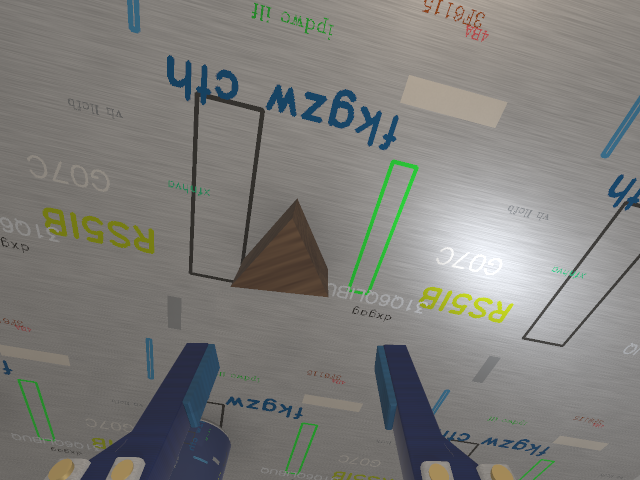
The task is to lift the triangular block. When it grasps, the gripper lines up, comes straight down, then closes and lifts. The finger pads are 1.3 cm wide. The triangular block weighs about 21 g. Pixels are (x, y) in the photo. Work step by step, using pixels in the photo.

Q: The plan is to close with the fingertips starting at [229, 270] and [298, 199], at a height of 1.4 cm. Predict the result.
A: Way in: clear.
The fingers overlap it by 1.6 cm from their tips.
Width at the pads: 5.3 cm
Once gripped, the pads press on it head-on.
Weight: about 21 g
Center of mass: [286, 255], 1.4 cm horizontally from the middle of where it's gripped
The pads can hold that.
Answer: It's held firmly, and lifts cleanly.
